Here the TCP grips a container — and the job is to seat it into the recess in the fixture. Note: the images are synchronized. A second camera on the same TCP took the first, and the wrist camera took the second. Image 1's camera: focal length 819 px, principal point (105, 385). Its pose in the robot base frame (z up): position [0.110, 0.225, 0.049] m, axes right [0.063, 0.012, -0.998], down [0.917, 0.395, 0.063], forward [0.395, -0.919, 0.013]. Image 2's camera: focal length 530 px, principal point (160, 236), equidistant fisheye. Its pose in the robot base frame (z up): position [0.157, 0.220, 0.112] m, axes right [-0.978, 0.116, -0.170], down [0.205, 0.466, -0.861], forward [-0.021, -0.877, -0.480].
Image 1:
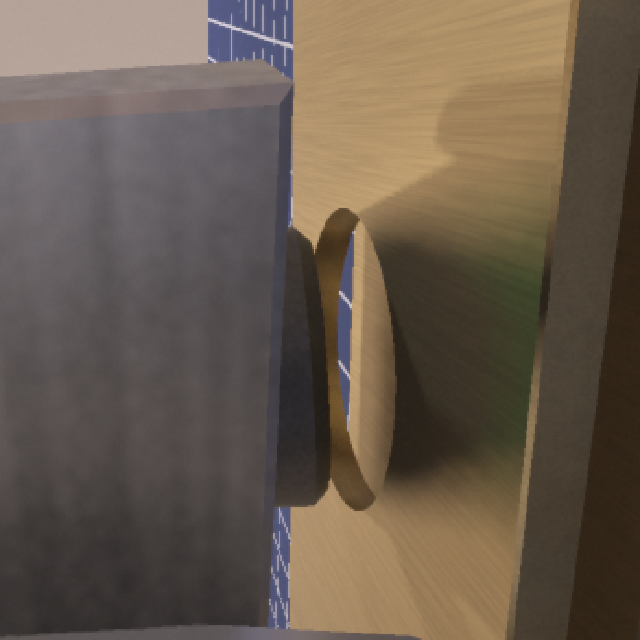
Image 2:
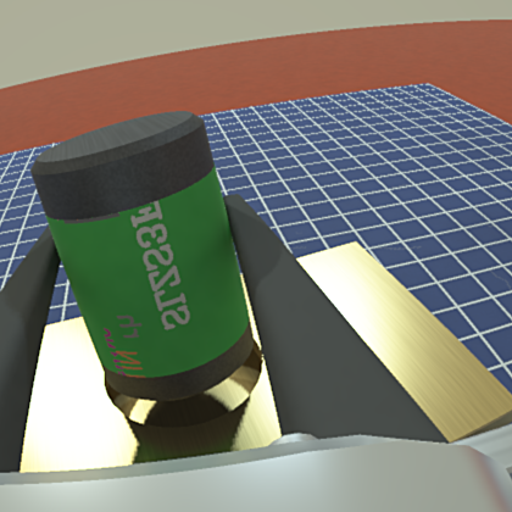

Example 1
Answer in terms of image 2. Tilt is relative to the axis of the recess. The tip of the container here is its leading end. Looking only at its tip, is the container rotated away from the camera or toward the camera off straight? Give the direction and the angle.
Toward the camera, 9°

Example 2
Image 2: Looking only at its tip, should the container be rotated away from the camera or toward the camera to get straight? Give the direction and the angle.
Away from the camera, 9°
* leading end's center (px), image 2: (179, 356)
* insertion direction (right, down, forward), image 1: [1.00, -0.06, -0.01]
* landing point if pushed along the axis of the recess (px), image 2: (182, 367)
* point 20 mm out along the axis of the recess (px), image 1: (203, 369)
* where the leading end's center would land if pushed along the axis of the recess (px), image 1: (345, 363)

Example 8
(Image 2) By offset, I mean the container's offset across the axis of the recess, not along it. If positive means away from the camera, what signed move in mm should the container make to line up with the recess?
+0.9 mm

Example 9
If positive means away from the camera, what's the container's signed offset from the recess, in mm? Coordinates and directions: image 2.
-0.9 mm
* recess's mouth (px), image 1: (343, 360)
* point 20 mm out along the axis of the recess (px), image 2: (169, 306)
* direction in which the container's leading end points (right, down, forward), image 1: [0.98, -0.07, -0.18]
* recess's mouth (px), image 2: (182, 365)
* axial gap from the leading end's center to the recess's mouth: 4.1 mm
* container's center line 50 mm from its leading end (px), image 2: (124, 172)
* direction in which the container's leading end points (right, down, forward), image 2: [0.26, 0.90, 0.34]
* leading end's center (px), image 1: (316, 365)

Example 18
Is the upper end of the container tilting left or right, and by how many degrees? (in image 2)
Left, 4 degrees

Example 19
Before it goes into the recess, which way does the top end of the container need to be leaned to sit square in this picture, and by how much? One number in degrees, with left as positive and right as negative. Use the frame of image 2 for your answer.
-4°

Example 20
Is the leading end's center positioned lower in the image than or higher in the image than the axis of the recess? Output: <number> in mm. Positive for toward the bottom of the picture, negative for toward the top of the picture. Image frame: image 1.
0.5

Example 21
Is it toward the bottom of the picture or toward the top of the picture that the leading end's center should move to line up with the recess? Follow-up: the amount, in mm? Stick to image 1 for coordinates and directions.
up, 0.5 mm

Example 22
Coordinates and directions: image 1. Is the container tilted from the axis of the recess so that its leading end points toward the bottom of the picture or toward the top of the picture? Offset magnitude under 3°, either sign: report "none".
none

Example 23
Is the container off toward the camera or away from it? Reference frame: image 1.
toward

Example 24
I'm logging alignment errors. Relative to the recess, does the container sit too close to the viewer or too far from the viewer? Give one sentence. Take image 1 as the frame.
It sits too close to the viewer.
